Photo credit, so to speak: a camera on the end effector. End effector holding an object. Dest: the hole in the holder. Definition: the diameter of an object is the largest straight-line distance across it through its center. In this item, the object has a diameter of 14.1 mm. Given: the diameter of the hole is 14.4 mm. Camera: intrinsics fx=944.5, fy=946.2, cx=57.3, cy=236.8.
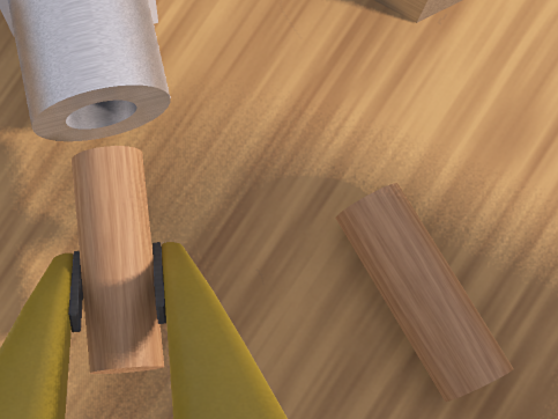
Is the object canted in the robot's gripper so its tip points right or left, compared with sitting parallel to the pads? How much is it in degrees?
0 degrees
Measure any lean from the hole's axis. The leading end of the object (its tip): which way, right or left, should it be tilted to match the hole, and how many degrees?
Left, 6°
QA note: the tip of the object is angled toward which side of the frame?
Right
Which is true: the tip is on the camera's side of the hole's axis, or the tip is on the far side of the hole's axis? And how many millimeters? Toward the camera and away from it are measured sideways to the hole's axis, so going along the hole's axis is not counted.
Far side, 1.6 mm
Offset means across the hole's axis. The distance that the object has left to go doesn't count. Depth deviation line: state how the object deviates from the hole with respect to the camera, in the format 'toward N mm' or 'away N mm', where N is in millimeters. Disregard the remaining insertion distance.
away 1.6 mm
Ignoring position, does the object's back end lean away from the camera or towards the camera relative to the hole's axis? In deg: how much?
Away, 1 degree
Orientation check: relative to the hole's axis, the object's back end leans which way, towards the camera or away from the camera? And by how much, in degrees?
Away, 1 degree
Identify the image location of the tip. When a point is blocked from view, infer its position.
(106, 157)
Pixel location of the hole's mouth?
(101, 115)
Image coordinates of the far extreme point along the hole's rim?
(103, 126)
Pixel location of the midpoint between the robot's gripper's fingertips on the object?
(118, 255)
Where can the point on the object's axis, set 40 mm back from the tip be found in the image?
(126, 359)
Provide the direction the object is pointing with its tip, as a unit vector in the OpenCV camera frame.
[-0.08, -0.97, 0.21]
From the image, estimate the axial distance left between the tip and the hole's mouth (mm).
8.2 mm
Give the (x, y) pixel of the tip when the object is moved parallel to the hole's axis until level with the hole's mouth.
(98, 118)
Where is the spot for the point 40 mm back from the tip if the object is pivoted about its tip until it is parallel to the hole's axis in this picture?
(148, 356)
